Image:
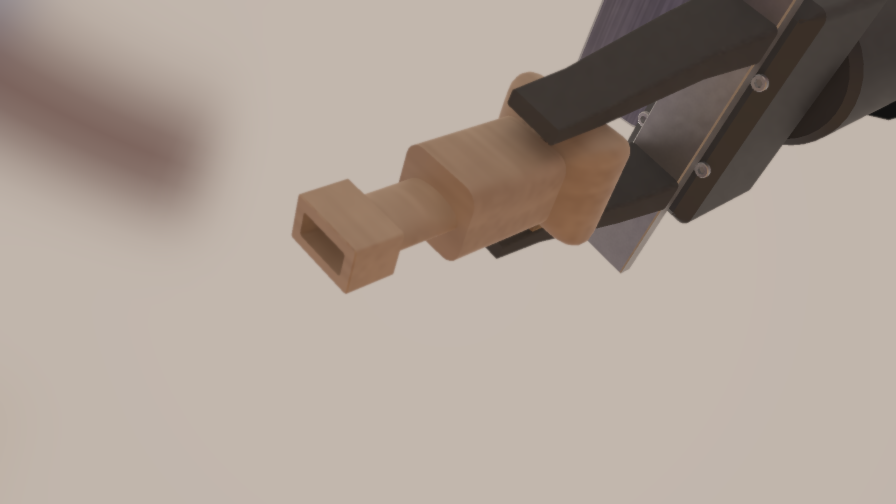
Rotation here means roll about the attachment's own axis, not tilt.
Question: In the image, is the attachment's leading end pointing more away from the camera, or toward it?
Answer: toward
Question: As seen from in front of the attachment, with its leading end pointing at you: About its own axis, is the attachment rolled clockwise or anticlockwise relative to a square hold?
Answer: anticlockwise
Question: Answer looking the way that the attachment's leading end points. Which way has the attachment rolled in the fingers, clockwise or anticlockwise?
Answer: clockwise
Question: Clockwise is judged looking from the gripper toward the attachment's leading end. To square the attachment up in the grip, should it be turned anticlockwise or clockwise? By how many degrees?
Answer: anticlockwise, 5°
